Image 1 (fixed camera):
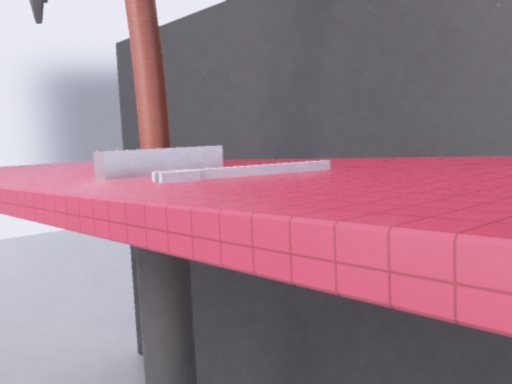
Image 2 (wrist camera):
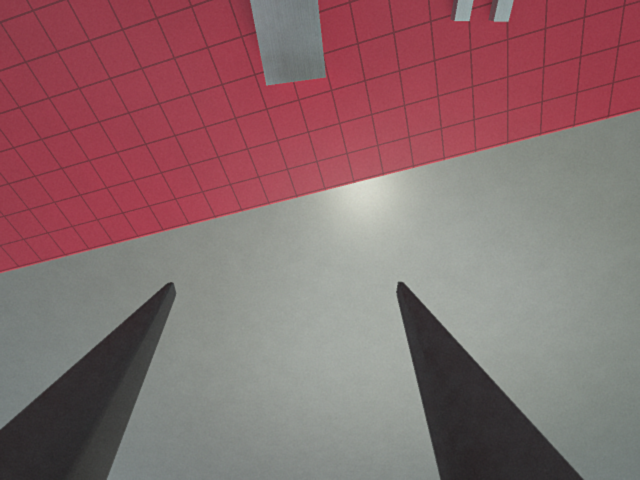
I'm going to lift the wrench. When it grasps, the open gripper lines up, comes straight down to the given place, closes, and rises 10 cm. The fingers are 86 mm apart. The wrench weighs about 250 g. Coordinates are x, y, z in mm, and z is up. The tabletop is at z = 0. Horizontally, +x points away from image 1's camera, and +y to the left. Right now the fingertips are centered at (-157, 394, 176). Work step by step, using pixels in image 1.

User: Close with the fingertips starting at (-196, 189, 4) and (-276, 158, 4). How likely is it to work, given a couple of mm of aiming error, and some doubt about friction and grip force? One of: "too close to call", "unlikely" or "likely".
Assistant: Open fingertips: (245, 171) and (279, 175)
Their height above the table: 4 mm
Way in: a finger hits the wrench at (247, 166).
Answer: unlikely
